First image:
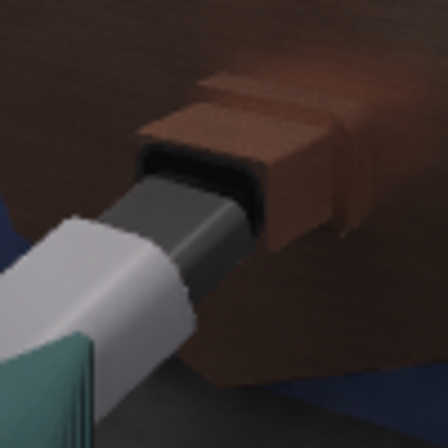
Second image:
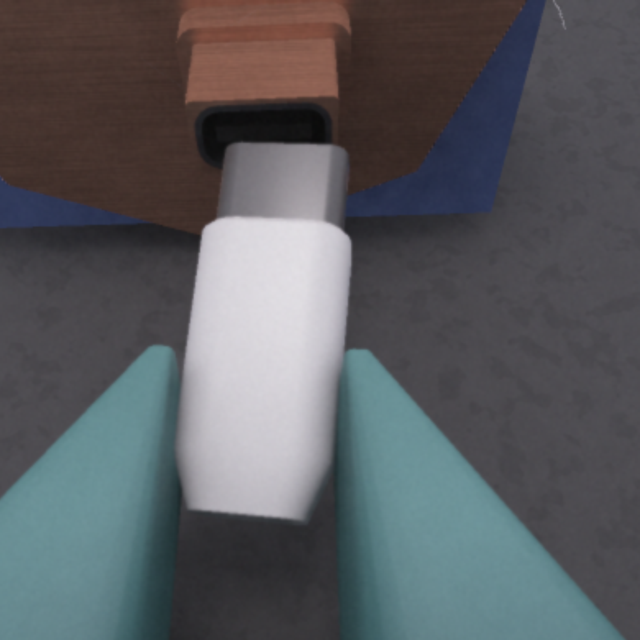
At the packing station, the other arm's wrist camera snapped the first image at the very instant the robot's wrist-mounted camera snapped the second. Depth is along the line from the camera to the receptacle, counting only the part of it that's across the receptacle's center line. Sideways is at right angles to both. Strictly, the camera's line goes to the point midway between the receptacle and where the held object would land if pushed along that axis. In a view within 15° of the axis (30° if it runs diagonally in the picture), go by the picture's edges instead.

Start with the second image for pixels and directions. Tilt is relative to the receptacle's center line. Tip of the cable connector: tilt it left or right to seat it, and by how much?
Left by 5°
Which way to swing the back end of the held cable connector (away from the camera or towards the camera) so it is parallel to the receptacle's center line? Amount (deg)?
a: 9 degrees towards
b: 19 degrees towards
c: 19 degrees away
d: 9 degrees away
b
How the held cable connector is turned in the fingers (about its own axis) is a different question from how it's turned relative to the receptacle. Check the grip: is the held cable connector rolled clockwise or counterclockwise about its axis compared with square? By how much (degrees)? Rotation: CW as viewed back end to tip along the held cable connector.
counterclockwise, 7 degrees
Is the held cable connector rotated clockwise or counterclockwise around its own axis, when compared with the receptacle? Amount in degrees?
counterclockwise, 3 degrees
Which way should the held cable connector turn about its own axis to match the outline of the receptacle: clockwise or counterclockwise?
clockwise
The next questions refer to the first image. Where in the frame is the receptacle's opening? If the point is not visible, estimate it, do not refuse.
(198, 192)
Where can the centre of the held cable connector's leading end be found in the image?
(199, 213)
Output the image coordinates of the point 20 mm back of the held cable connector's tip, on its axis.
(69, 328)
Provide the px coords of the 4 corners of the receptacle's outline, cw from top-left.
(141, 146), (256, 172), (257, 240), (144, 210)
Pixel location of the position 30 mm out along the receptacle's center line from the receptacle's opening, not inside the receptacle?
(9, 287)
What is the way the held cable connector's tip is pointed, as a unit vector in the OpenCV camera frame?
[0.70, -0.54, 0.47]
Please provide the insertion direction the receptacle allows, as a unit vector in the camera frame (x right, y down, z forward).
[0.68, -0.27, 0.68]
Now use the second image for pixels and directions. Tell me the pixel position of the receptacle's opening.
(264, 137)
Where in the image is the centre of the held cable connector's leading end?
(287, 159)
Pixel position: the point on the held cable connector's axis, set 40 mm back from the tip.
(250, 498)
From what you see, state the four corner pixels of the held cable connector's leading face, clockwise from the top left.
(222, 140), (348, 143), (349, 177), (233, 174)
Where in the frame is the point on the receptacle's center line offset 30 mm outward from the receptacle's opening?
(258, 333)
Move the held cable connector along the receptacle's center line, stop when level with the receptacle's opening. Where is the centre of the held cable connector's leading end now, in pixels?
(287, 139)
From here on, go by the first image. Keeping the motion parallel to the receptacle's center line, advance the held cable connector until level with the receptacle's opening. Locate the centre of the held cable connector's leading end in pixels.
(220, 202)
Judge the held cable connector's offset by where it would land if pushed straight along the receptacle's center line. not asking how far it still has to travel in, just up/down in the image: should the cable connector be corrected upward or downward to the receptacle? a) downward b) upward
b
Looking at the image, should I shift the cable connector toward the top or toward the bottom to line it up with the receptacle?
Shift it toward the top of the image.
